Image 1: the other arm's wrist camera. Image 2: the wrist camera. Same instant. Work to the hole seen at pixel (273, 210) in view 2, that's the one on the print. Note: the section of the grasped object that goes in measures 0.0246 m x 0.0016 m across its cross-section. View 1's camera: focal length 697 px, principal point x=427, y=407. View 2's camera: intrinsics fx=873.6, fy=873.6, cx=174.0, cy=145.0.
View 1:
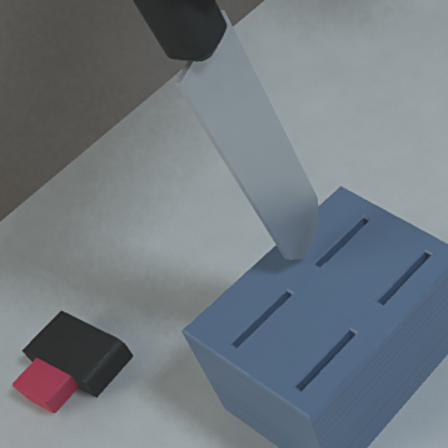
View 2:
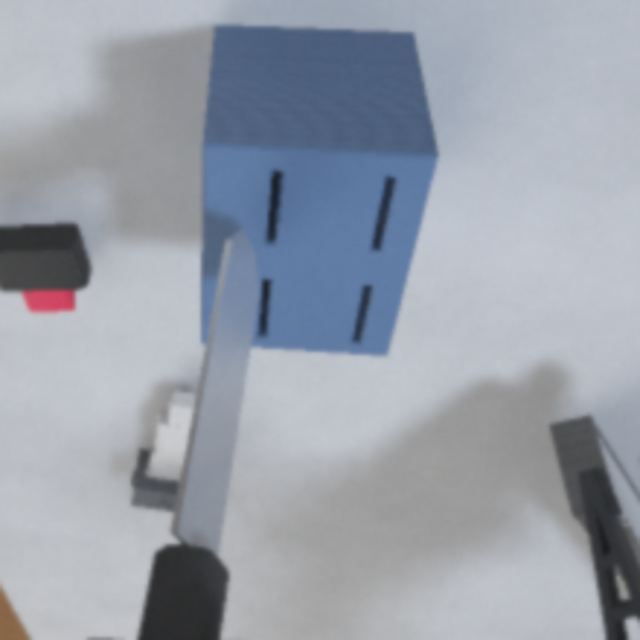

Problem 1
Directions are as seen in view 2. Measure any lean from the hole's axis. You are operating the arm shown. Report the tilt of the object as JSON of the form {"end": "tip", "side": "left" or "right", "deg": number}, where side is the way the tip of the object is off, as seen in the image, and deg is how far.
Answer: {"end": "tip", "side": "right", "deg": 7}
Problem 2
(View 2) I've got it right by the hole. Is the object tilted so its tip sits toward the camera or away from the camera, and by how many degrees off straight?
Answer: Tip toward the camera, 9°
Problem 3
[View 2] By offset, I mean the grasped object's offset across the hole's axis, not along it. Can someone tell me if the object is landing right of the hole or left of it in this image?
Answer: It's landing left of it.
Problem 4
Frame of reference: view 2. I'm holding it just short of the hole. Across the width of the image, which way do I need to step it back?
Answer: To the right.
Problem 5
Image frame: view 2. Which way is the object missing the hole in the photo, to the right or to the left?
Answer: It's missing it to the left.
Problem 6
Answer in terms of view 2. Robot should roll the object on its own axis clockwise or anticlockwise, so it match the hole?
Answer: clockwise
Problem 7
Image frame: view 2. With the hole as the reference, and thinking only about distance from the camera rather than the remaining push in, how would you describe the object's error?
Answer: Further from the camera than the target
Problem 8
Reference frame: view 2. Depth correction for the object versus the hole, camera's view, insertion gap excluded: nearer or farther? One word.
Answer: nearer
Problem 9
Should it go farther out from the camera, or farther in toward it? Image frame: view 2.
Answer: Farther in toward the camera, 8.6 mm.
